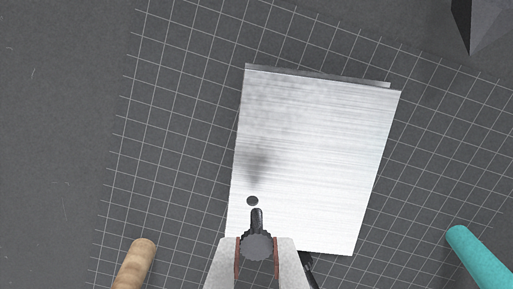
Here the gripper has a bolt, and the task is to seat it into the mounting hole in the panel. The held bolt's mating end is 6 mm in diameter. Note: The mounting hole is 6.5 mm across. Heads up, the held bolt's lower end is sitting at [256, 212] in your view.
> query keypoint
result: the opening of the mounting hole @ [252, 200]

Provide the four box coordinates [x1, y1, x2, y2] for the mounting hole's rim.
[246, 195, 258, 206]

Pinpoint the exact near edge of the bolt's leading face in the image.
[256, 207]

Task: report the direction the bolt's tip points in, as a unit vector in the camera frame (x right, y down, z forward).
[0.00, -0.39, 0.92]

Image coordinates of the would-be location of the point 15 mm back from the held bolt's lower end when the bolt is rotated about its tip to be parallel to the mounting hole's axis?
[256, 231]

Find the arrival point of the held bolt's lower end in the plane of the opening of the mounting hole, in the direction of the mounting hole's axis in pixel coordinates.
[256, 198]

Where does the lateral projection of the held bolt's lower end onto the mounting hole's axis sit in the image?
[252, 214]

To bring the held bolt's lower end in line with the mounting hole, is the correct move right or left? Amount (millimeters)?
2 mm left

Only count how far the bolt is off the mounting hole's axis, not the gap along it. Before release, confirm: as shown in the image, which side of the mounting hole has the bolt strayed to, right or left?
Right

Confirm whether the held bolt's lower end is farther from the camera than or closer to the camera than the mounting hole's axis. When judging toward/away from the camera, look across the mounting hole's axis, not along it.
Closer

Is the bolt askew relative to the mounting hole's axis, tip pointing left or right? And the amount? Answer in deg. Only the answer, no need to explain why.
0°

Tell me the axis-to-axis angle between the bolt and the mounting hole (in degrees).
0
